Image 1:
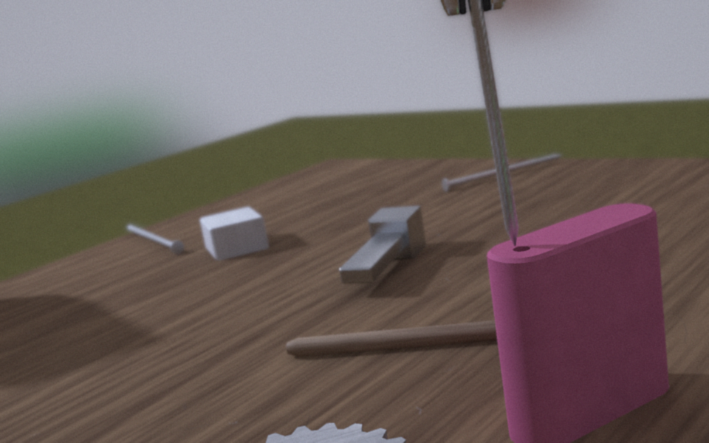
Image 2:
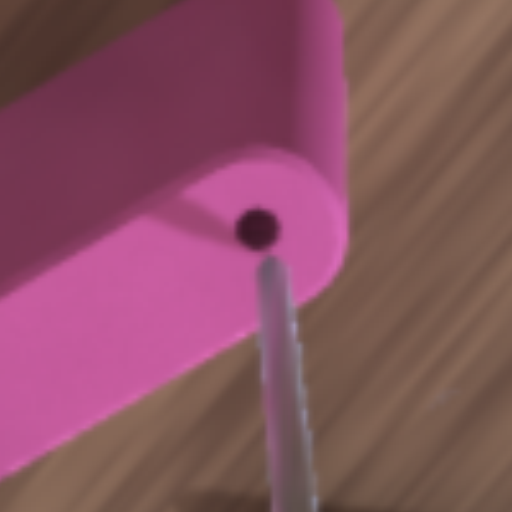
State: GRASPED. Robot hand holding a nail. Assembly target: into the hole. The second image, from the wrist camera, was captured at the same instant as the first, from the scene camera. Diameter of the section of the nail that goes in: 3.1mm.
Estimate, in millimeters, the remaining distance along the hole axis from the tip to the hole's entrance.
0.2 mm
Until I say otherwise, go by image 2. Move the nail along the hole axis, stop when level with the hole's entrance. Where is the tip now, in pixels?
x=270, y=255
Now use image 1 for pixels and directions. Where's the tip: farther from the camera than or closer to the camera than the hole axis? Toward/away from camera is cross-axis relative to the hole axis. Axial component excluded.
Farther
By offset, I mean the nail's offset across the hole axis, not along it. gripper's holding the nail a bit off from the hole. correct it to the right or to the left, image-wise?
to the right
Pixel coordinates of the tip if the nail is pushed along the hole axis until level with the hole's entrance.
x=515, y=246
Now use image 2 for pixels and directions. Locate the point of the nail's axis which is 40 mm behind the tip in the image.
x=289, y=455
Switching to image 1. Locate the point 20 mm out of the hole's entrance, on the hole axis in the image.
x=511, y=163
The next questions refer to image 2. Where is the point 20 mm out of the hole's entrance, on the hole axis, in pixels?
x=250, y=345
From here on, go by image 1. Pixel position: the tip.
x=514, y=245
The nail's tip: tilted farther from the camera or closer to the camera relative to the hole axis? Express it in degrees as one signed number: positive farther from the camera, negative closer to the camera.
+7.6
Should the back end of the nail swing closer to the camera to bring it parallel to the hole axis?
No
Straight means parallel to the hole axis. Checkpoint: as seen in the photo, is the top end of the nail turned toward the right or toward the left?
left
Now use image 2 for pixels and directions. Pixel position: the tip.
x=270, y=256
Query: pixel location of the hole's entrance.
x=257, y=229
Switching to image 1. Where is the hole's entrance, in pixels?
x=521, y=248
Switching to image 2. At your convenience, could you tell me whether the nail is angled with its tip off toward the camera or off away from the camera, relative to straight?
Away
